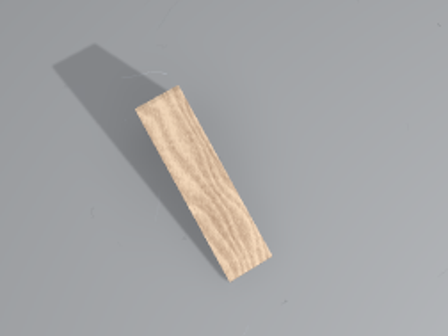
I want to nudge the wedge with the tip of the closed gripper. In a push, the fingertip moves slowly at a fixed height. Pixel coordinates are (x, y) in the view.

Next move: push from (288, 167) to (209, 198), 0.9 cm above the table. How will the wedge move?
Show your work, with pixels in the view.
In the view, it goes mostly left.
The center of mass is at (192, 163).
The push's line passes below the center of mass.
Pushing left, below the center of mass, turns it clockwise.
Answer: It slides, and turns clockwise by about 35° (seen from above).
